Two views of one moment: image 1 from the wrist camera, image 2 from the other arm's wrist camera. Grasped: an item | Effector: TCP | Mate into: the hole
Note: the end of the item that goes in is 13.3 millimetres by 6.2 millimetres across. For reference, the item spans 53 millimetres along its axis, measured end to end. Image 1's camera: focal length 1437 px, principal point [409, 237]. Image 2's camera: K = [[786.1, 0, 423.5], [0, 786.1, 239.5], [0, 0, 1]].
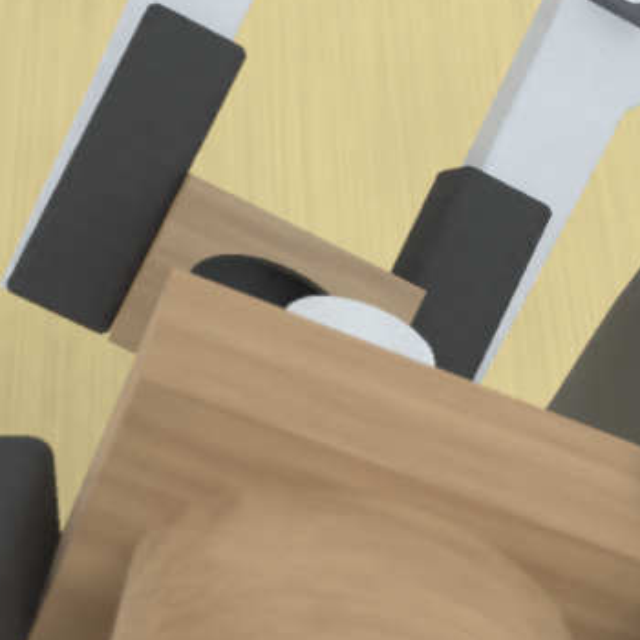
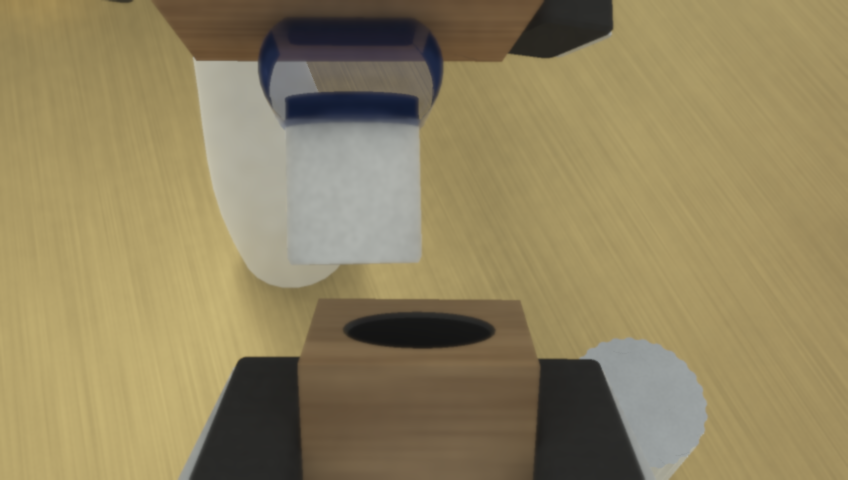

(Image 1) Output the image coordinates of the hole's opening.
[270, 315]
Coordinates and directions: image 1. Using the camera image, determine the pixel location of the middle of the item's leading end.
[359, 336]
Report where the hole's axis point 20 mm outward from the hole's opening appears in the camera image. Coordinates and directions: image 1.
[291, 345]
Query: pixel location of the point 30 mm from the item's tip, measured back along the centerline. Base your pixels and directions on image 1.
[356, 549]
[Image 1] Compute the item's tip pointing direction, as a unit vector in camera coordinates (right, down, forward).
[-0.03, -0.39, 0.92]
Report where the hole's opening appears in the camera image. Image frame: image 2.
[419, 329]
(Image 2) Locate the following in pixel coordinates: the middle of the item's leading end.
[355, 263]
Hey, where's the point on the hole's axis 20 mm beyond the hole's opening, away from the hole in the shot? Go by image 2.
[420, 143]
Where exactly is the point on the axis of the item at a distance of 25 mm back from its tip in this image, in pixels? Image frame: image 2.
[350, 16]
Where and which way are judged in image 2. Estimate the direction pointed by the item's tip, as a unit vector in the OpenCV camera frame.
[0.02, 1.00, -0.04]
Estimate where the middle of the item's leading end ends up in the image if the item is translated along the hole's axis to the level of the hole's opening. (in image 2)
[356, 338]
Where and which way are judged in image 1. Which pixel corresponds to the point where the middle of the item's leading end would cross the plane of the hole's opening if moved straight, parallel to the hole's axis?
[346, 324]
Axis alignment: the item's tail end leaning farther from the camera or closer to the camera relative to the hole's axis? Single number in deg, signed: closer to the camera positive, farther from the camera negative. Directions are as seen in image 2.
-21
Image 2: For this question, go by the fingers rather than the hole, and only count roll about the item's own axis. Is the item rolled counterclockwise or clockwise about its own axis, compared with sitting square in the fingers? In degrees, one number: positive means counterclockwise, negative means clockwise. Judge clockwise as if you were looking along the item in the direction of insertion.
-23
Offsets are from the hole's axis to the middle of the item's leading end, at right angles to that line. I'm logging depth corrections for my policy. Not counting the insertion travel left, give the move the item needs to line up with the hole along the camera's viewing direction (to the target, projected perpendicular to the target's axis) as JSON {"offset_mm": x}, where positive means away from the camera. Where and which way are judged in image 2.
{"offset_mm": 2.0}
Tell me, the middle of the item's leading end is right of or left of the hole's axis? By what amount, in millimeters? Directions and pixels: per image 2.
left, 6.5 mm
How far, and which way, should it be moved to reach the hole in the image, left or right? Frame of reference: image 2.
6.5 mm right
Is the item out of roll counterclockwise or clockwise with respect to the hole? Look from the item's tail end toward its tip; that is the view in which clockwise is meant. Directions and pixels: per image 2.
counterclockwise
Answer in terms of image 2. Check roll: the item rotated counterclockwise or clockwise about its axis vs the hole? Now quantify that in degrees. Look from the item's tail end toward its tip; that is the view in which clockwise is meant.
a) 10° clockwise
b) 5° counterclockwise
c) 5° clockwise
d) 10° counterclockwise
b
